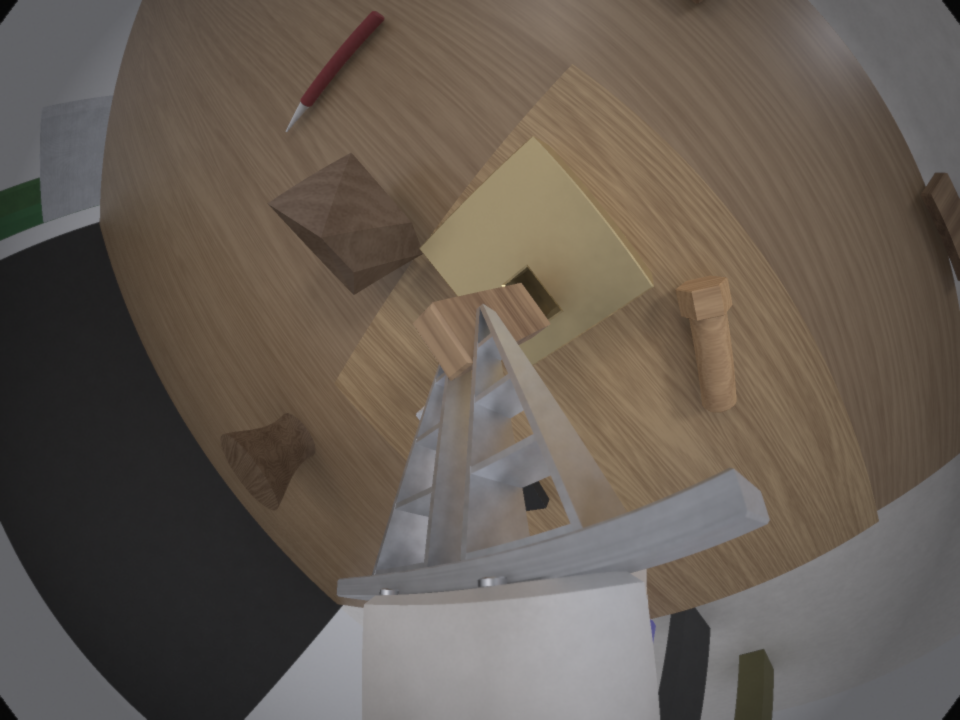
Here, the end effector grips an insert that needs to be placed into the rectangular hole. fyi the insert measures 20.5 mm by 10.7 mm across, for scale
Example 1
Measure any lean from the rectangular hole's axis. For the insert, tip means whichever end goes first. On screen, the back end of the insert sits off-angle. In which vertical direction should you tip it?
Down
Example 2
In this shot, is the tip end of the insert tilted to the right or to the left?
It's tilted to the right.
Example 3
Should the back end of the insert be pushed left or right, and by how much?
Right, 8°
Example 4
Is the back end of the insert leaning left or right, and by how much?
Left, 8°
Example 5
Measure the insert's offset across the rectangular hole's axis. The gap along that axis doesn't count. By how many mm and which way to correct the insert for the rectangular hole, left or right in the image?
0.7 mm left
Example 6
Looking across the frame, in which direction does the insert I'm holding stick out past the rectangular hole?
To the right.
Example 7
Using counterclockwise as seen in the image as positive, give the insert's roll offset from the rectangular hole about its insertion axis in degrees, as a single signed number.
2
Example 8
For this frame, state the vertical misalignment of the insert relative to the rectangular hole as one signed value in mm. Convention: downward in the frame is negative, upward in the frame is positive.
-3.1 mm
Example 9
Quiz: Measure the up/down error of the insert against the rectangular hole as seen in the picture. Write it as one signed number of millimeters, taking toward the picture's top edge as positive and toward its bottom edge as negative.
-3.1 mm
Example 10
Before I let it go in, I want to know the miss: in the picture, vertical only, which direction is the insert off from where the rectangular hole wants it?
Down
